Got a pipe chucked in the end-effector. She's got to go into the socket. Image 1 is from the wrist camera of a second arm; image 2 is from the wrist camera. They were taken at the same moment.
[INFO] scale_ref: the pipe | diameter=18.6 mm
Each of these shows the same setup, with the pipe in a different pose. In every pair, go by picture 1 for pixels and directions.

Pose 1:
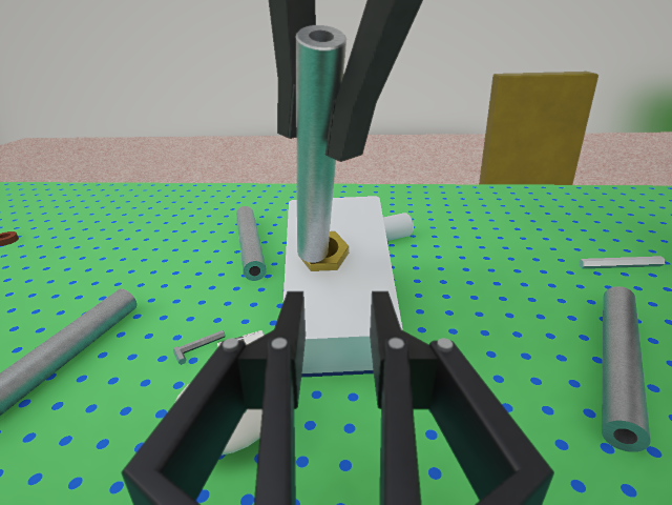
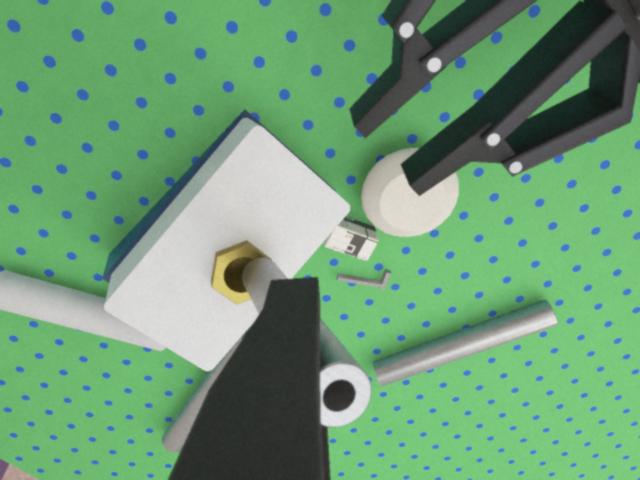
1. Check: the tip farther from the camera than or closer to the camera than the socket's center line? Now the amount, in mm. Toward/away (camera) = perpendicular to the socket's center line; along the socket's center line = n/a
Closer, 5 mm

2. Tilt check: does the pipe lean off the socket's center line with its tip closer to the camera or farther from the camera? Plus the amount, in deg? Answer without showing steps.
Farther, 5°

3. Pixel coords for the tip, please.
(312, 250)

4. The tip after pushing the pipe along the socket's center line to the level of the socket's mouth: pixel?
(313, 254)

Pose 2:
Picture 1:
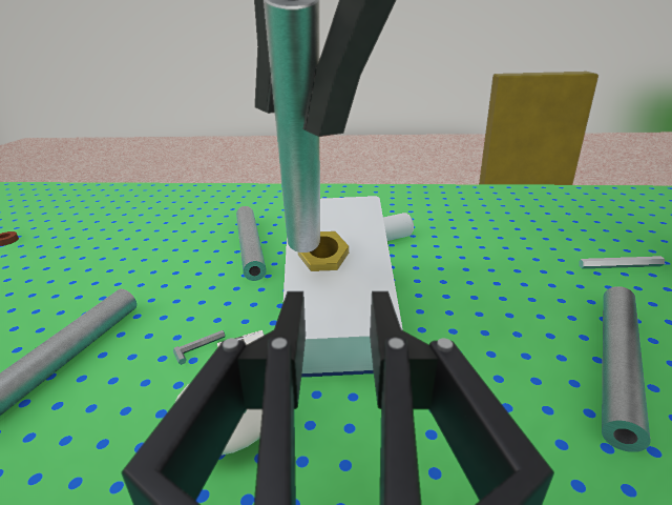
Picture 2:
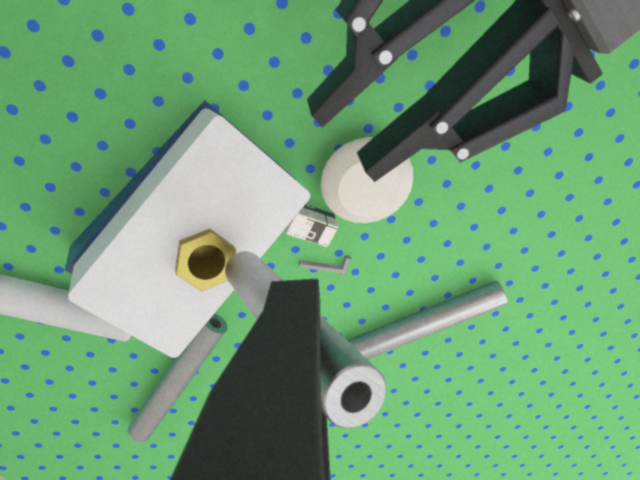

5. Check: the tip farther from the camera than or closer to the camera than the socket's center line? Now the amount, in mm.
Closer, 10 mm

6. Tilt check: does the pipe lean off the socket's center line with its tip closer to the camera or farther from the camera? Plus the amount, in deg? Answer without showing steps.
Farther, 5°

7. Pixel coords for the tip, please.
(303, 239)

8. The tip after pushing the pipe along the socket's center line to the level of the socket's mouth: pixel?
(306, 260)

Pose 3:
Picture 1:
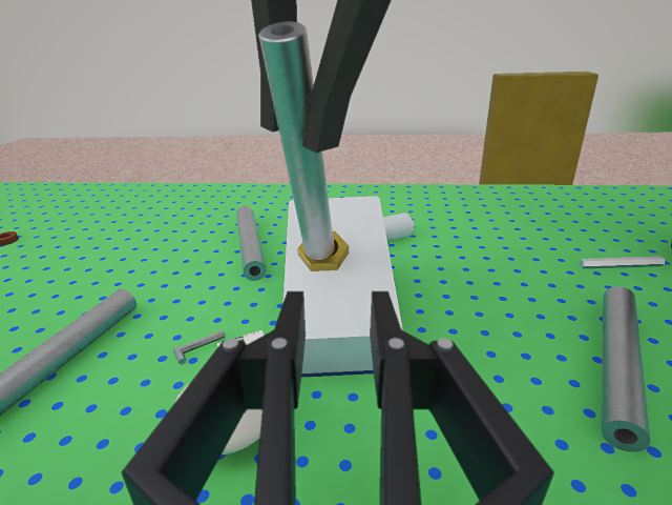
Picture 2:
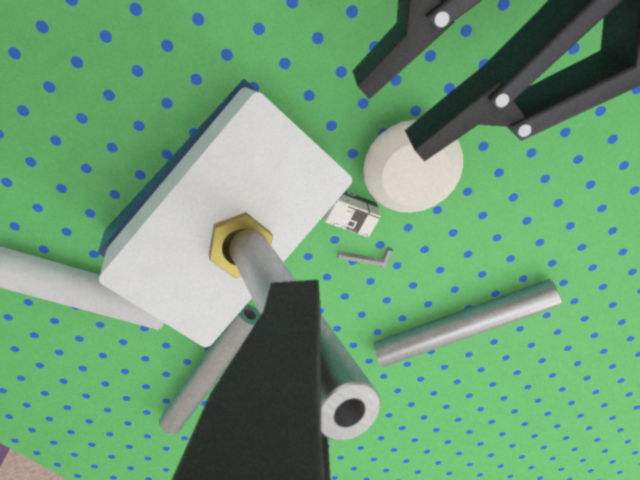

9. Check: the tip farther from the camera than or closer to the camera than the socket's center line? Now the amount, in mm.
Closer, 2 mm

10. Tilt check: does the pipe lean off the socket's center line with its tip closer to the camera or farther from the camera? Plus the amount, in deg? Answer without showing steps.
Farther, 1°

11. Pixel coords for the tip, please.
(319, 248)

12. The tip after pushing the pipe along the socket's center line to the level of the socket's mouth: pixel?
(319, 249)

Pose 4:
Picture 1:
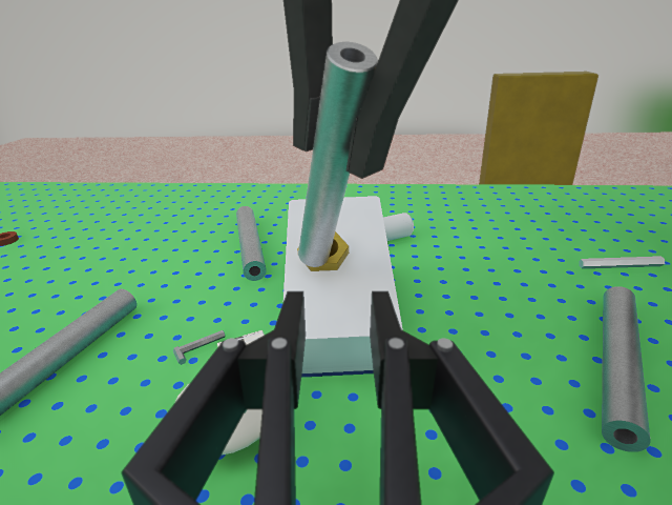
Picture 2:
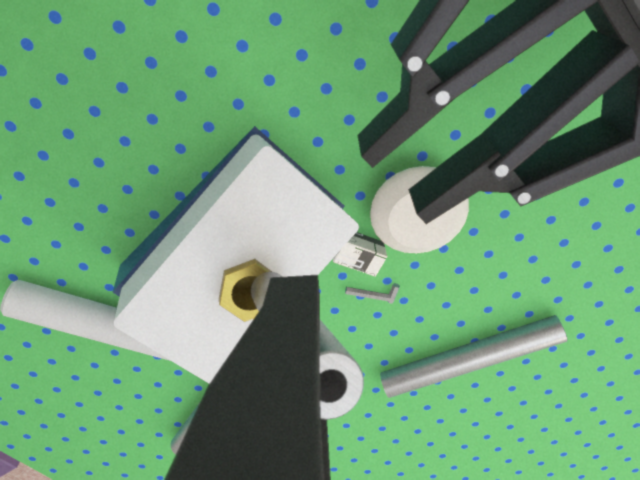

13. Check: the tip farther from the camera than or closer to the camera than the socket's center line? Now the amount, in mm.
Closer, 7 mm

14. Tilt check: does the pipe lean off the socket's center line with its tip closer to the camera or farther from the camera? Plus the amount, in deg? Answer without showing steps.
Farther, 9°

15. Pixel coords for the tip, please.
(313, 253)

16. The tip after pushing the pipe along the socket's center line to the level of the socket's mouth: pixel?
(313, 256)

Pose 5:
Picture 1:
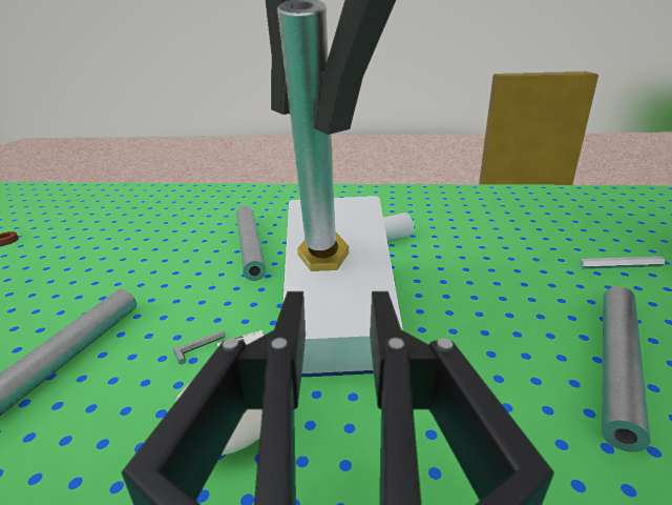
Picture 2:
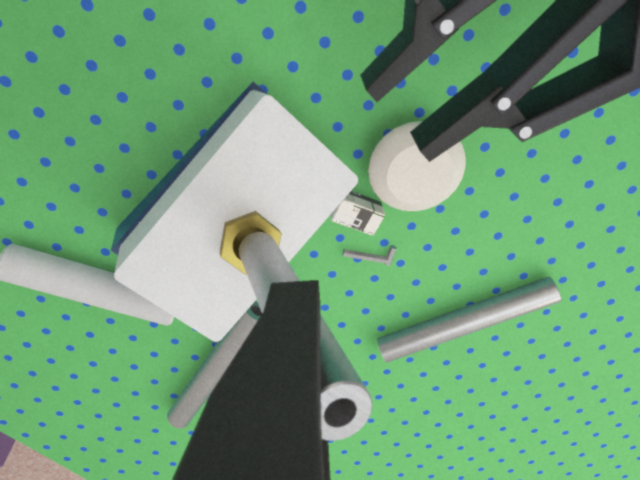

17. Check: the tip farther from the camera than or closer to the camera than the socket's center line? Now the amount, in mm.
Closer, 1 mm

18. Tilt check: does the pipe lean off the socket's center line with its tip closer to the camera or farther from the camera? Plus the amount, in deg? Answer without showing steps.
0°

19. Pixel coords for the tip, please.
(320, 239)

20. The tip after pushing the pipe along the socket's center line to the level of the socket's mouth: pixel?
(321, 248)
